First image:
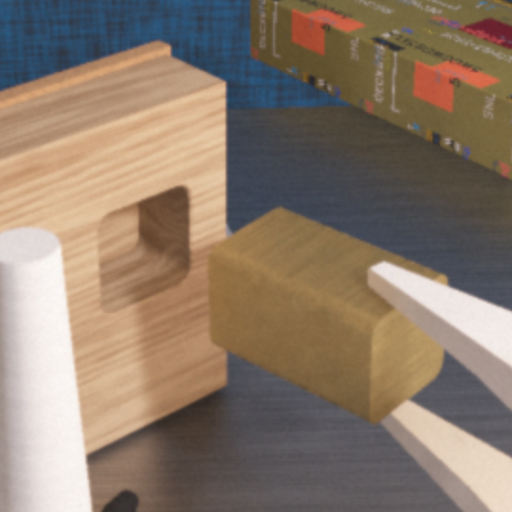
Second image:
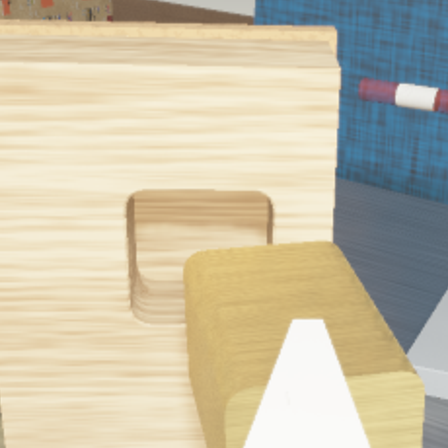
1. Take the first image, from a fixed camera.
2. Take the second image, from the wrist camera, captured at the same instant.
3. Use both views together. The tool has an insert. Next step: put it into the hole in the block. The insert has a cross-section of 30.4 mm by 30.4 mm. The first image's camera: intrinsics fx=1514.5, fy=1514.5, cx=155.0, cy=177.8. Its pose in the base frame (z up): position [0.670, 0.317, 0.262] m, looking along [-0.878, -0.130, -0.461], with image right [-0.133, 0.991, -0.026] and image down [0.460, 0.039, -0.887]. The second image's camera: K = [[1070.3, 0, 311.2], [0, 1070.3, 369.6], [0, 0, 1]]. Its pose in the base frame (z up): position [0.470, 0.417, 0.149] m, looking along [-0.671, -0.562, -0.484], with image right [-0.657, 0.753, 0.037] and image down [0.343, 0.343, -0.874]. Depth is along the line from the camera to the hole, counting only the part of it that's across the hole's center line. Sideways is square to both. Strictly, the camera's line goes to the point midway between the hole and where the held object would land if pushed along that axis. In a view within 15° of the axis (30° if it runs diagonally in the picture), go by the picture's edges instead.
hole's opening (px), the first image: (146, 250)
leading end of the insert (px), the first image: (248, 275)
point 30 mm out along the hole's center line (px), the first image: (219, 295)
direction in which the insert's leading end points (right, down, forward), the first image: [-0.72, -0.31, 0.62]
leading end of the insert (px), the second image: (264, 318)
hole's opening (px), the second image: (200, 260)
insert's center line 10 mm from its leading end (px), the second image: (274, 342)
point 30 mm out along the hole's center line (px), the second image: (199, 323)
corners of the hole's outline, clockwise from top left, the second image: (124, 191), (274, 192), (271, 324), (131, 325)
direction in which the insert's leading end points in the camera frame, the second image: [-0.22, -0.49, 0.85]
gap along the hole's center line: 26.9 mm
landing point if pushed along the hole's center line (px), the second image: (259, 262)
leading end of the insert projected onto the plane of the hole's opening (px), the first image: (182, 237)
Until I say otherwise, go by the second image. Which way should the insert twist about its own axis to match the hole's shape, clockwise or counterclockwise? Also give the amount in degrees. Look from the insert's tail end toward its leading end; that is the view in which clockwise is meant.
2 deg clockwise
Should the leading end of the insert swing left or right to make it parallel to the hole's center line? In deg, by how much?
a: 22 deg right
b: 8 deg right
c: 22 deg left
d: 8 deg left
b
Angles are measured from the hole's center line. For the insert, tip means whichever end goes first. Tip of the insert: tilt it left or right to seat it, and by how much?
Right by 8°
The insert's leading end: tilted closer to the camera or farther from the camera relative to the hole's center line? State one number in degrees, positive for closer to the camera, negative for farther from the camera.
1
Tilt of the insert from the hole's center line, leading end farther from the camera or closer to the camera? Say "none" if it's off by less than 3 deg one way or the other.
none
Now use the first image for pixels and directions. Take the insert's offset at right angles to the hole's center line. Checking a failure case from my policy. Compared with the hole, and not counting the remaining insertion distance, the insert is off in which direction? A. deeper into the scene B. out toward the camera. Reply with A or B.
A
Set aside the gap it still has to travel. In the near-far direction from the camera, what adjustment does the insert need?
Move it nearer the camera.
